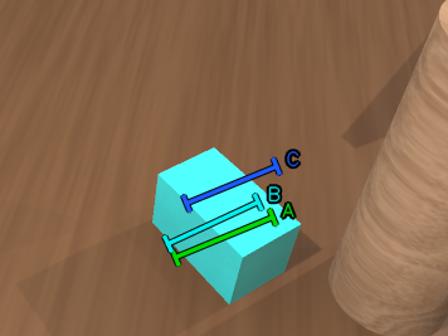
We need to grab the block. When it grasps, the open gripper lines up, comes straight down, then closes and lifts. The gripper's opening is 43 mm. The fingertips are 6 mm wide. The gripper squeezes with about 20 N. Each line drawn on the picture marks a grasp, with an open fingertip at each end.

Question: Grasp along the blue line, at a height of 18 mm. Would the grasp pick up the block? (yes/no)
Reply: no
